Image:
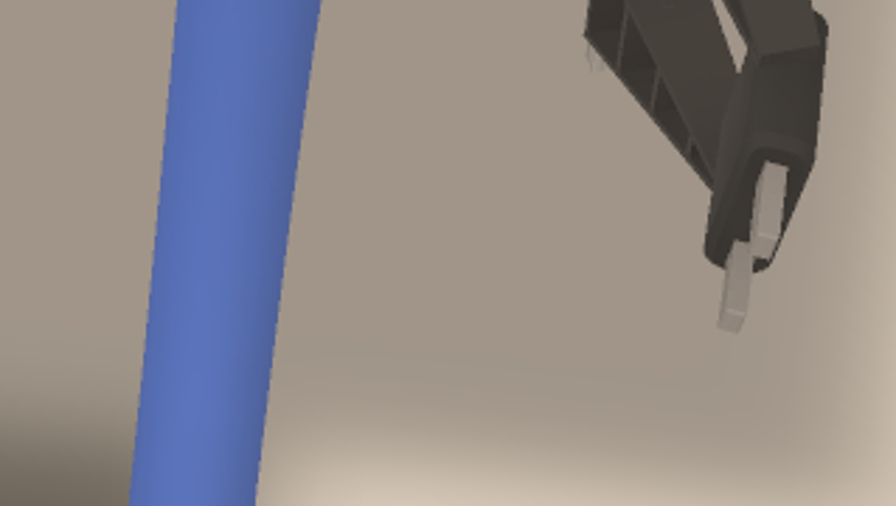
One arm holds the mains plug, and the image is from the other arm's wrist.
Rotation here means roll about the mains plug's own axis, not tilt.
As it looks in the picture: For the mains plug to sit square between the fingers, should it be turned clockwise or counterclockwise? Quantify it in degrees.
4.5 degrees counterclockwise

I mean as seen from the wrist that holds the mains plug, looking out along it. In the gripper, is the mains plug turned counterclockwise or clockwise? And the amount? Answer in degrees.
4.5 degrees counterclockwise

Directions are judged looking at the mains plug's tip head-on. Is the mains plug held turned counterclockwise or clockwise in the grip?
Clockwise
